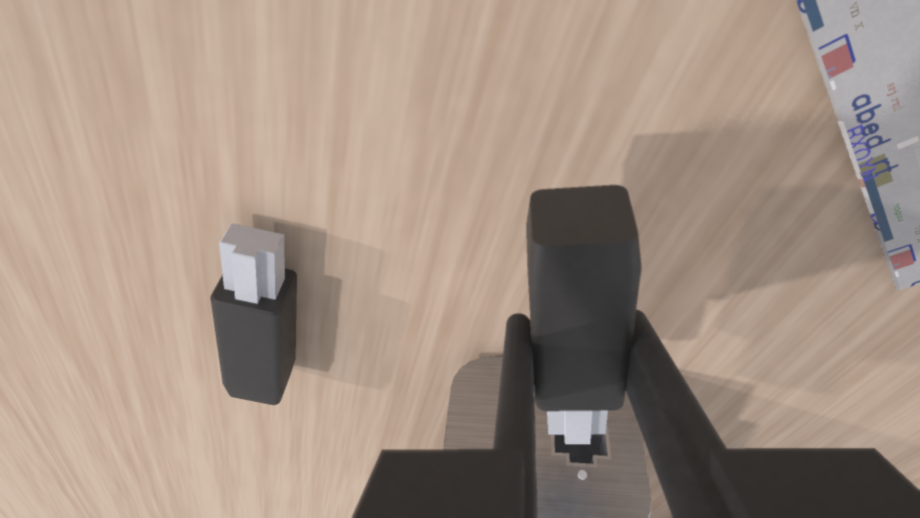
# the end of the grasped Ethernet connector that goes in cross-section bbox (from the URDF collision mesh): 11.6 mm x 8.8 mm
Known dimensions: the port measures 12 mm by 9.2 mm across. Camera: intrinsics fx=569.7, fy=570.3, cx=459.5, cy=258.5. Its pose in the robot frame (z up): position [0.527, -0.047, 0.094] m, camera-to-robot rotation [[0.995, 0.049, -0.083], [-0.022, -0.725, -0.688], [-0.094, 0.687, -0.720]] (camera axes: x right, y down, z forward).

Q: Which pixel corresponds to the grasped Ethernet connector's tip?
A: (575, 420)

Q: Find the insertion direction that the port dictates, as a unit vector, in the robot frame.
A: [0.02, -1.00, 0.00]

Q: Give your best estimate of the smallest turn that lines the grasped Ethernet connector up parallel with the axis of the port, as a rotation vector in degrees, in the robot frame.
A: [0, 0, -5]

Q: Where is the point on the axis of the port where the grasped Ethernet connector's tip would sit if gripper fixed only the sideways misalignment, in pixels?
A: (587, 404)

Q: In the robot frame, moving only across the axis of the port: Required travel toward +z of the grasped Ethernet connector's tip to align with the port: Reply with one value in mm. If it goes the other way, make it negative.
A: -4

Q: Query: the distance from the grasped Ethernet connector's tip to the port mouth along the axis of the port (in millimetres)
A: 15

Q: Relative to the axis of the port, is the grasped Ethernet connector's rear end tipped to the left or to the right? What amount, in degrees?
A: 5° left

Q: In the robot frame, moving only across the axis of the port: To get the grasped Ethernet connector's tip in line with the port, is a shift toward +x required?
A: yes

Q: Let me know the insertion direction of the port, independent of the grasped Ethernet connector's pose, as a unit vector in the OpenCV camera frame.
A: [0.04, 0.73, 0.69]

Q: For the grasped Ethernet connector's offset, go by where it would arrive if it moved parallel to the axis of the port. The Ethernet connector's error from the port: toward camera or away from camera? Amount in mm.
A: Toward camera, 5 mm.

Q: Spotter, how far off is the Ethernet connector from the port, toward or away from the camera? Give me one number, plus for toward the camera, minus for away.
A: +5 mm

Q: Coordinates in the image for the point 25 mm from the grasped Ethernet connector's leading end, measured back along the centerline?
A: (577, 347)

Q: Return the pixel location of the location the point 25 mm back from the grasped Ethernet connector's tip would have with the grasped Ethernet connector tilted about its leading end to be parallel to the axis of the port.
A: (589, 347)

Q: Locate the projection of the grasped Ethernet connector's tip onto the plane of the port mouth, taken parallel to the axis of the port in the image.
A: (568, 455)
